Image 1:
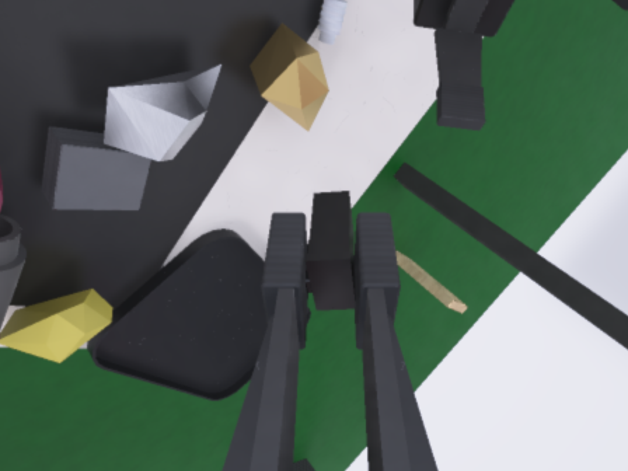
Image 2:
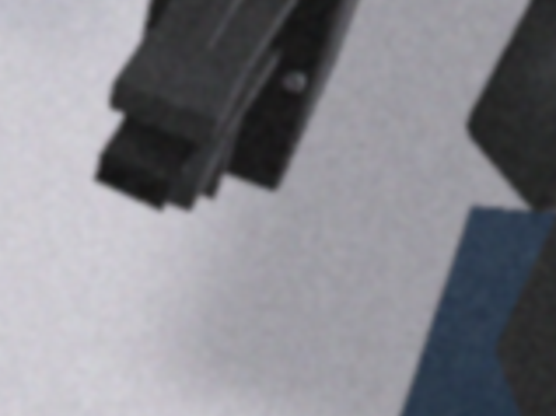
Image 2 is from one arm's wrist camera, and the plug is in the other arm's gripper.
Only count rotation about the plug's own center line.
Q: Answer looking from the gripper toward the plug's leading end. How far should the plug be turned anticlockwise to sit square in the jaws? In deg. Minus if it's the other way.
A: -6

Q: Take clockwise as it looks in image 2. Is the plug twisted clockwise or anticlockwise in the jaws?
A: clockwise

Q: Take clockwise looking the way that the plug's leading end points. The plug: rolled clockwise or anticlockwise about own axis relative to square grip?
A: anticlockwise

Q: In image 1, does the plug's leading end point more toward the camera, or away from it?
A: away

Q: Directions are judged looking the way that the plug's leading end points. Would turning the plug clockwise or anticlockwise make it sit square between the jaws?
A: clockwise
